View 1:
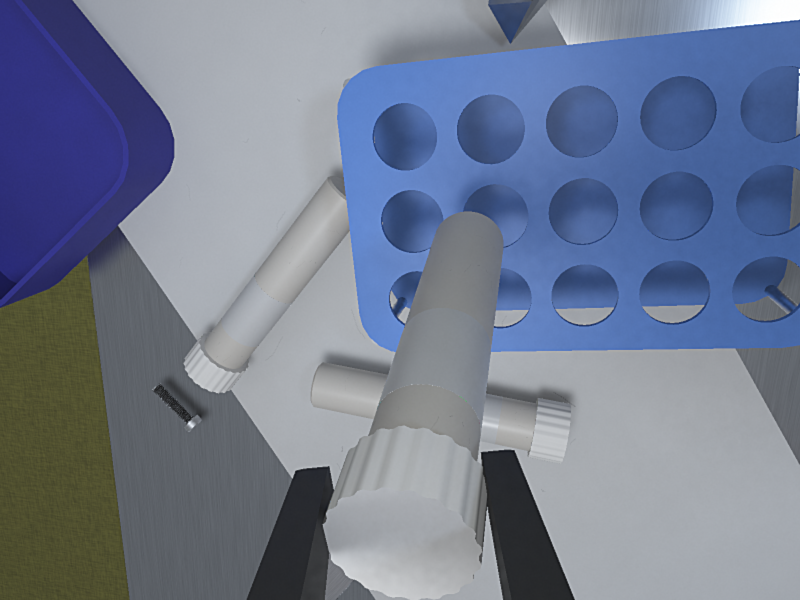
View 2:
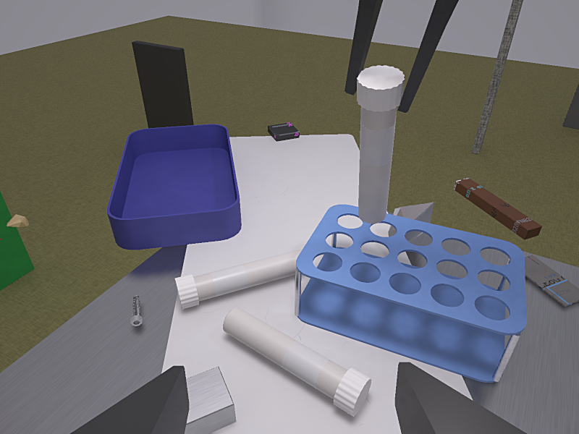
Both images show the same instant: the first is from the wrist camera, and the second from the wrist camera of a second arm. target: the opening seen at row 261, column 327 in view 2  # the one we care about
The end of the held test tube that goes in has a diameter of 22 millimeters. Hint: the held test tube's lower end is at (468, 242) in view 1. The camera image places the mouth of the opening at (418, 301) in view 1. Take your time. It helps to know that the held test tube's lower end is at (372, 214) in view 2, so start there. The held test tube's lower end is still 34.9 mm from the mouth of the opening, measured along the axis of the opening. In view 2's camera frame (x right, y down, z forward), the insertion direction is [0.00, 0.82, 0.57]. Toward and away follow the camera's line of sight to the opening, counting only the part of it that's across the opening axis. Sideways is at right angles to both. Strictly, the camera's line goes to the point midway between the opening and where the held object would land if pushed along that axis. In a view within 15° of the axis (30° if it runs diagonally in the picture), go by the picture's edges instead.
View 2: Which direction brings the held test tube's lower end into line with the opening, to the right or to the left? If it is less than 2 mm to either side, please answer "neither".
Left

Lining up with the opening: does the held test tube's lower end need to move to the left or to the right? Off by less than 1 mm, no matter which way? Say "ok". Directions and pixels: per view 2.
Left

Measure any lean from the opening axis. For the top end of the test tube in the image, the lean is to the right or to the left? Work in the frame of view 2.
left

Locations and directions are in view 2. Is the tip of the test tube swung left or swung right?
It's swung right.

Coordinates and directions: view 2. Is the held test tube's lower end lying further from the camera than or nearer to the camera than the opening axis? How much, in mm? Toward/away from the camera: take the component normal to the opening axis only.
Further, 22.7 mm

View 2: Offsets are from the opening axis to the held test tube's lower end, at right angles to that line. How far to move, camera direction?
22.7 mm toward the camera.

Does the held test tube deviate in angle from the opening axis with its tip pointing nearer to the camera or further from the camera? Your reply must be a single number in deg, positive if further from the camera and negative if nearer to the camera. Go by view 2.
13

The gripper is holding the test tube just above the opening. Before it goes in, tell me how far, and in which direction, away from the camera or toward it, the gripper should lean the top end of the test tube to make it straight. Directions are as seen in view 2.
13 degrees, away from the camera
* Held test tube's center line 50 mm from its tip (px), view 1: (449, 327)
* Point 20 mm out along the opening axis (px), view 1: (409, 317)
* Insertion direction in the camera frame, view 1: [0.20, -0.29, 0.94]
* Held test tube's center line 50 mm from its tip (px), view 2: (375, 166)
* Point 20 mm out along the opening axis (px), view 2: (329, 242)
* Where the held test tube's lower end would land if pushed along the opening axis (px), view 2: (367, 248)
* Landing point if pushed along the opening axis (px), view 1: (478, 222)

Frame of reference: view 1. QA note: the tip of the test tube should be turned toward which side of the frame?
Right

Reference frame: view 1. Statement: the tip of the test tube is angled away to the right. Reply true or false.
false

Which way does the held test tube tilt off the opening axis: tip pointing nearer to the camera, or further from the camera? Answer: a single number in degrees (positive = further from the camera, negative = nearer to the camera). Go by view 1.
-12

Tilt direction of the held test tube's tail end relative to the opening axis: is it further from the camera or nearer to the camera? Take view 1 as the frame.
Further
